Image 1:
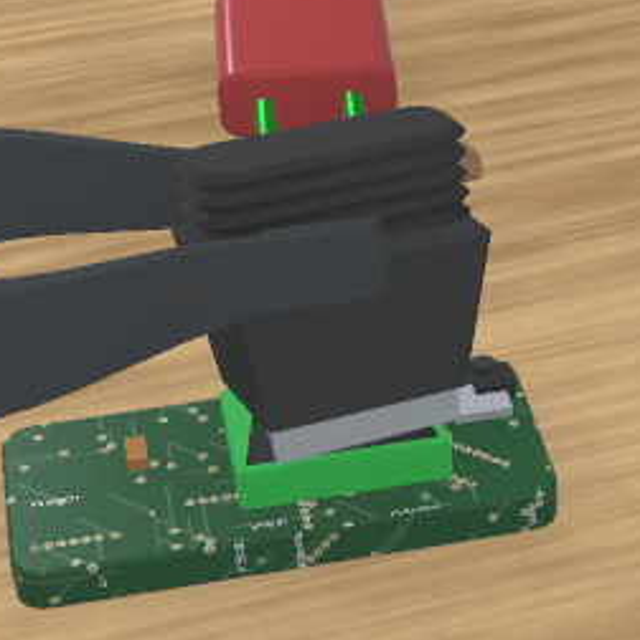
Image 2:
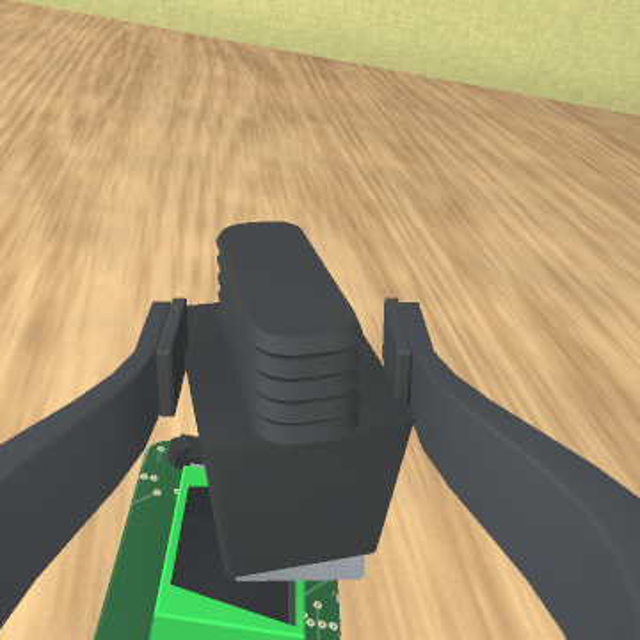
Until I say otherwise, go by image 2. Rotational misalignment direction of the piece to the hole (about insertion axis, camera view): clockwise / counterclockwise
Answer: counterclockwise
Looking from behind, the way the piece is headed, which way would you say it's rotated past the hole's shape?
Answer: Counterclockwise.
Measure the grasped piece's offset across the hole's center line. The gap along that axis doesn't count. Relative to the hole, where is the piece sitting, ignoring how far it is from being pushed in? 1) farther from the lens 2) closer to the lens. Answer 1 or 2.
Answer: 1
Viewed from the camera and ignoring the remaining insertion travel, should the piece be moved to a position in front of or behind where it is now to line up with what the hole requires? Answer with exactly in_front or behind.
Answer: in_front
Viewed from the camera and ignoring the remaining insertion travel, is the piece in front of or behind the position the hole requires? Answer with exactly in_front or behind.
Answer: behind
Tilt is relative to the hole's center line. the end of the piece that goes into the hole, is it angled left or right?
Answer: right
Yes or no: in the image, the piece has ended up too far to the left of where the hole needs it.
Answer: No
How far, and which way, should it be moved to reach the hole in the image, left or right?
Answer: 7 mm left
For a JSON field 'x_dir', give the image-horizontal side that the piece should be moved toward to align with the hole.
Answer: left
